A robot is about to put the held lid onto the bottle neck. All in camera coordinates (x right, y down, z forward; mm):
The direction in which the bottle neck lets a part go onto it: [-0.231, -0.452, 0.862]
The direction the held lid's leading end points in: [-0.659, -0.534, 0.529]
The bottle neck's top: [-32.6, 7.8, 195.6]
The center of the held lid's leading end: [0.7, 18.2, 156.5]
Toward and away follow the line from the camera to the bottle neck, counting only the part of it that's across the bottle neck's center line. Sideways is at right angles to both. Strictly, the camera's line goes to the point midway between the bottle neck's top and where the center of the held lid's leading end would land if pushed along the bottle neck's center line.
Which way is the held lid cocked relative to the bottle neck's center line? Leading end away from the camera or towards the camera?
towards

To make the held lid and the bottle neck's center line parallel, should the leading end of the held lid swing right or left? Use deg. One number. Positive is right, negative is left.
+25

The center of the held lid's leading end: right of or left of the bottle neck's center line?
right

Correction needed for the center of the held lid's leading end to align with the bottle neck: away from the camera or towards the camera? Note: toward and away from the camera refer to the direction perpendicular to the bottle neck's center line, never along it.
away
